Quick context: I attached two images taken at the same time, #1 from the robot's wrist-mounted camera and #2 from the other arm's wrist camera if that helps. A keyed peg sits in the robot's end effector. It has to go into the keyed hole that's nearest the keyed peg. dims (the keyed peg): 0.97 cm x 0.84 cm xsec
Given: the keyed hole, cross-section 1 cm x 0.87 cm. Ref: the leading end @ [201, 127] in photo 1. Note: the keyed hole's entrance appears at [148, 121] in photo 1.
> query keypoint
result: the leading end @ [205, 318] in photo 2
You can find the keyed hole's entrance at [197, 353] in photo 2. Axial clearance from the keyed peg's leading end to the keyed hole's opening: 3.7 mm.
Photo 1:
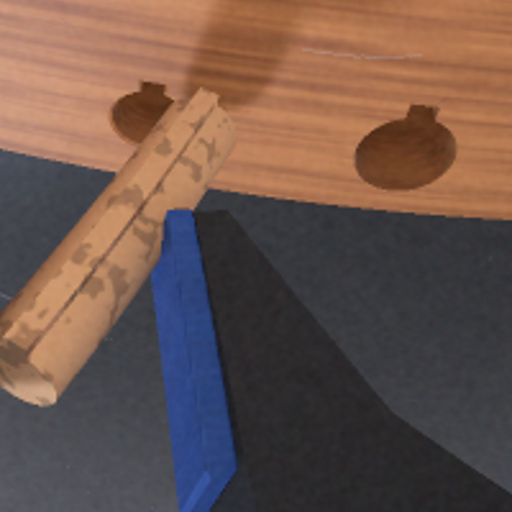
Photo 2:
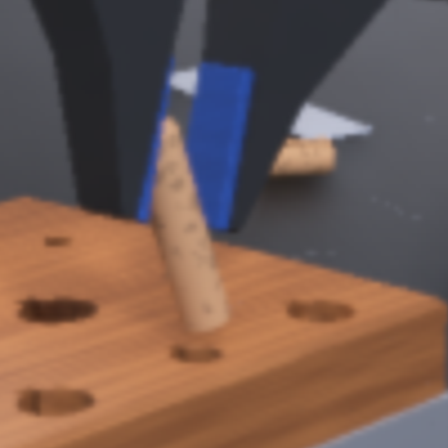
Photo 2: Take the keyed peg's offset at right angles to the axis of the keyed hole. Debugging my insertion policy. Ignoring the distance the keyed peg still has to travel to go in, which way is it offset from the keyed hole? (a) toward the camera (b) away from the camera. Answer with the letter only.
b
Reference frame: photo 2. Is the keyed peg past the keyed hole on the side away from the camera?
Yes
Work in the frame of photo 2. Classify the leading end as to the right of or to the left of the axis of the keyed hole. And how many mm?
right, 1.5 mm
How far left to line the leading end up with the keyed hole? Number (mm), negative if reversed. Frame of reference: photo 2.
1.5
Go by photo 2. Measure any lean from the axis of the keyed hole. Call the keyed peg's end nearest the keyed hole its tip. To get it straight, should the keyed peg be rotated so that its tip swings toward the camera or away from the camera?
Toward the camera
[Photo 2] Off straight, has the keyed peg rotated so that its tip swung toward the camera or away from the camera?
Away from the camera
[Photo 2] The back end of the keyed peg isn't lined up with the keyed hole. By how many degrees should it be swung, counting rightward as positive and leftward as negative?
+13°
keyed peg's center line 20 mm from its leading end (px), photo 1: [108, 255]
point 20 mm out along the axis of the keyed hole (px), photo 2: [193, 234]
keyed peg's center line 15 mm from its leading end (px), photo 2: [183, 240]
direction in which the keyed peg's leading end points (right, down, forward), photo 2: [0.28, 0.75, 0.59]
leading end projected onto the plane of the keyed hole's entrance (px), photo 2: [206, 339]
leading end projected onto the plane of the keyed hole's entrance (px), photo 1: [205, 104]
